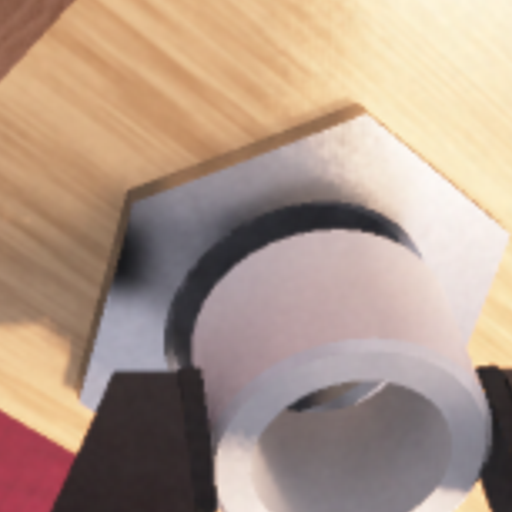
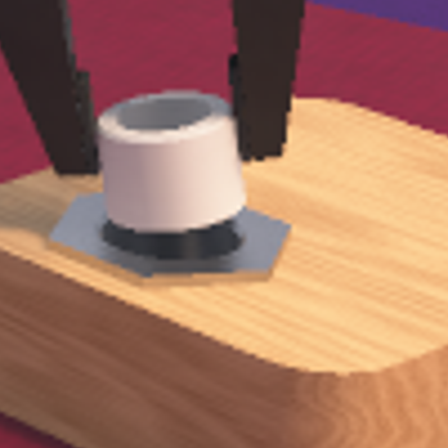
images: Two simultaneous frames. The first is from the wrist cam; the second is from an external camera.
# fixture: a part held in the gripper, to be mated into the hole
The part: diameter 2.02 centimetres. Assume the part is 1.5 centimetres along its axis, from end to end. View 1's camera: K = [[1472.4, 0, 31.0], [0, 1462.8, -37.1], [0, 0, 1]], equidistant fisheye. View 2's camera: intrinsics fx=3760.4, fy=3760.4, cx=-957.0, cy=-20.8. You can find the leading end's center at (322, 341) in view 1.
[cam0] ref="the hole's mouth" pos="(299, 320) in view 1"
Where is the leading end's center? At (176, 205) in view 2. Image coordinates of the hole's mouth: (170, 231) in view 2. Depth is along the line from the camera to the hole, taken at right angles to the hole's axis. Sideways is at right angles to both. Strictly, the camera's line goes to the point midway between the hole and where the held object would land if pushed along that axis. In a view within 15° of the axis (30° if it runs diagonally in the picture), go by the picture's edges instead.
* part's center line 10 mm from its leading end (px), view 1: (342, 419)
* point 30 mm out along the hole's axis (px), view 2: (181, 44)
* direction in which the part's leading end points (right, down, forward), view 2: [0.21, 0.94, 0.26]
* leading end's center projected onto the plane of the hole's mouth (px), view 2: (174, 229)
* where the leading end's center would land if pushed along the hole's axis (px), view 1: (307, 313)
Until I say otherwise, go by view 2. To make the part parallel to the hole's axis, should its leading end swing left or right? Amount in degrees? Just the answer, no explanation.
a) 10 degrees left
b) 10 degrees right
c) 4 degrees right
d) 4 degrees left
a
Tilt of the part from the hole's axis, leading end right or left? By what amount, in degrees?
right, 10 degrees
